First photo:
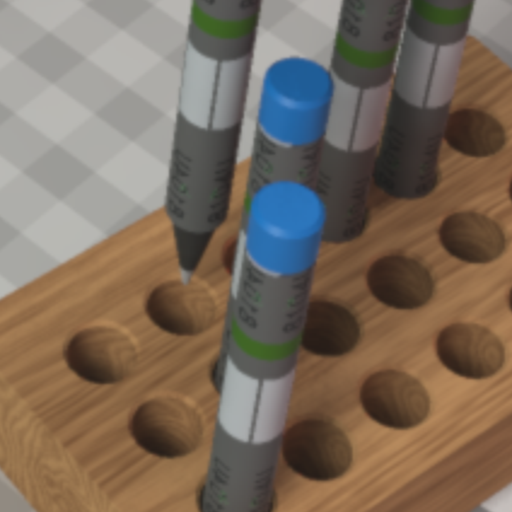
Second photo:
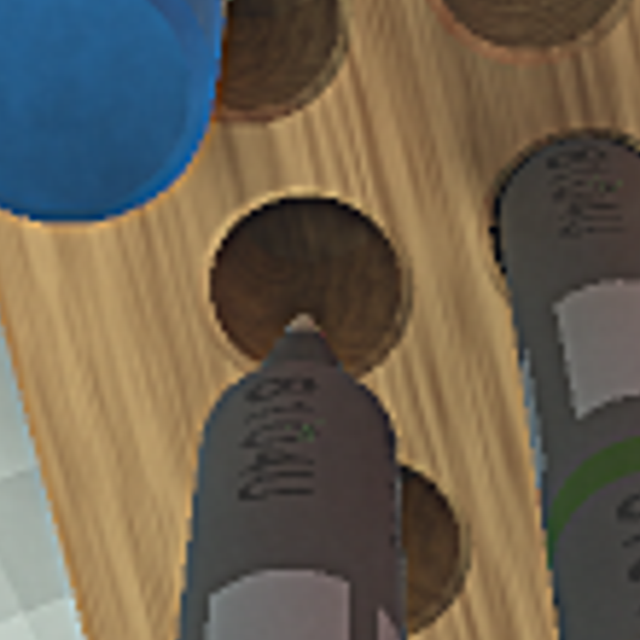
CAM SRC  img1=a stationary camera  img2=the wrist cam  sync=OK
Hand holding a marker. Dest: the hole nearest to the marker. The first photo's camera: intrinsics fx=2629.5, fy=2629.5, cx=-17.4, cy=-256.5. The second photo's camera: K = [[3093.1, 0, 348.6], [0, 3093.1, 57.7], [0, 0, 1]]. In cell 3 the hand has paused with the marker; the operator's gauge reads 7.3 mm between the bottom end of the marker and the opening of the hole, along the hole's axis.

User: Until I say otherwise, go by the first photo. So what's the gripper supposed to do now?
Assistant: It's lined up and straight, so slide it straight in.
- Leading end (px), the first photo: [185, 282]
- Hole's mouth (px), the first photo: [181, 304]
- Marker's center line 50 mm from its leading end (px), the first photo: [209, 120]
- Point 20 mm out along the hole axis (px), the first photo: [190, 243]
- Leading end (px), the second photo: [304, 323]
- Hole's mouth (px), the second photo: [305, 290]
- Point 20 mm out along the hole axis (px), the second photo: [301, 392]
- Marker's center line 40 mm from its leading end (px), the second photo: [294, 561]
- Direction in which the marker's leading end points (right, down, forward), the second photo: [0.00, -0.27, 0.96]
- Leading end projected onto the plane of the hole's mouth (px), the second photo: [305, 288]
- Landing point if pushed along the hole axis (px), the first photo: [182, 304]
